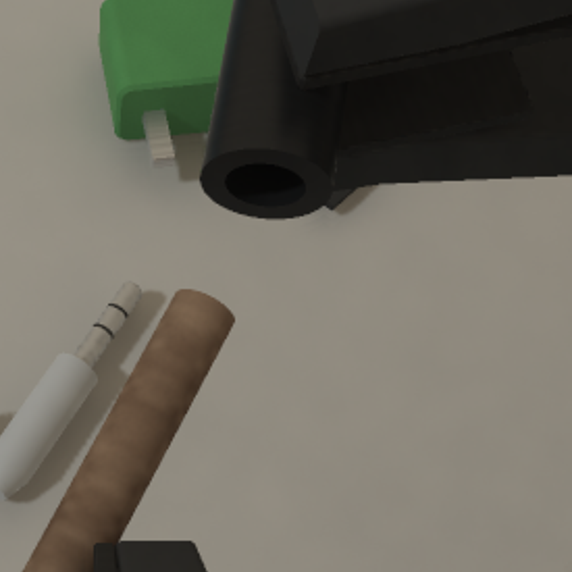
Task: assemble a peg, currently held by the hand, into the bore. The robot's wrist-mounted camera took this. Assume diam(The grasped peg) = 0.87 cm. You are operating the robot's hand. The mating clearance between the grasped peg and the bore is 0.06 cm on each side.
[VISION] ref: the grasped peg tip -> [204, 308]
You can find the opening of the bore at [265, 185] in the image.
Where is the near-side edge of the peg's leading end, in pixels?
[206, 294]
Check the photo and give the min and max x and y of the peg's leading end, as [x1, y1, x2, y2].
[174, 288, 234, 326]
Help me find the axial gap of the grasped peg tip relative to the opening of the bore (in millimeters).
12 mm
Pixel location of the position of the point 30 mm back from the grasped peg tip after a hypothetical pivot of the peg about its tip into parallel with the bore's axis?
[165, 527]
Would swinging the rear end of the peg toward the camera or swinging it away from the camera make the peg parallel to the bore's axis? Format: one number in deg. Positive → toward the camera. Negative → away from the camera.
+0.2
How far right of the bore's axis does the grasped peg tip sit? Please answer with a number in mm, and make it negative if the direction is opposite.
-5
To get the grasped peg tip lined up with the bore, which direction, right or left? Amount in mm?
right, 5 mm
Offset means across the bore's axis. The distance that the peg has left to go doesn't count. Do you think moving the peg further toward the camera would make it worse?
No
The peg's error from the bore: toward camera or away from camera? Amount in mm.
Away from camera, 12 mm.
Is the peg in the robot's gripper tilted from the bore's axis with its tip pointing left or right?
right
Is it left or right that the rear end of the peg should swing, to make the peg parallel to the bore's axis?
right
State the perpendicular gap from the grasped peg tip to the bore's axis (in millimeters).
13 mm
